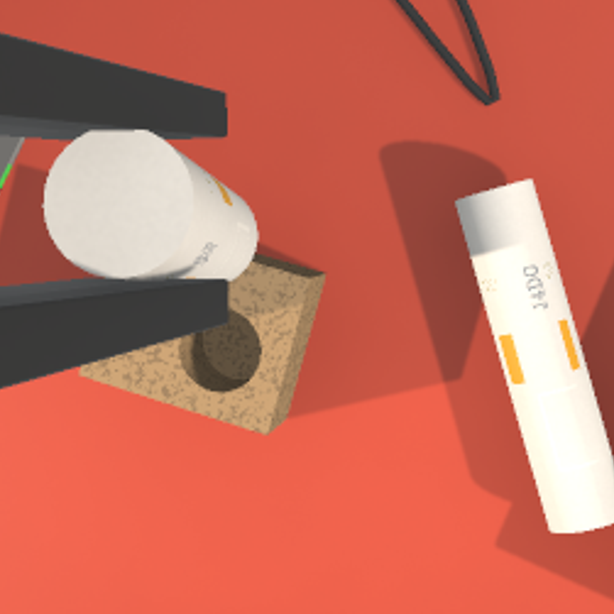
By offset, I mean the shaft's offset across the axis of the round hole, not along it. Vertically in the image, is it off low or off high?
High

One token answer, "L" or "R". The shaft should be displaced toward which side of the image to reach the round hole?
L

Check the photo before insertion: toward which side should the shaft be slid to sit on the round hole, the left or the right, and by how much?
The left, 12.4 mm

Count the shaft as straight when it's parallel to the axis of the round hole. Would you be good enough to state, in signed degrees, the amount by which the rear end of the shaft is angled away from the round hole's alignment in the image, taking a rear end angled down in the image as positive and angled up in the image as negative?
-4°

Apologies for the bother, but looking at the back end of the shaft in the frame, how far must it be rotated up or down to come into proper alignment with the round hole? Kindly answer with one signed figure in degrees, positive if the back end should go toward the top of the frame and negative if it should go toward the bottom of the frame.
-4°

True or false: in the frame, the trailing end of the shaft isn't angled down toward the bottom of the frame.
True

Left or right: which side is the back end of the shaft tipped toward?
Right
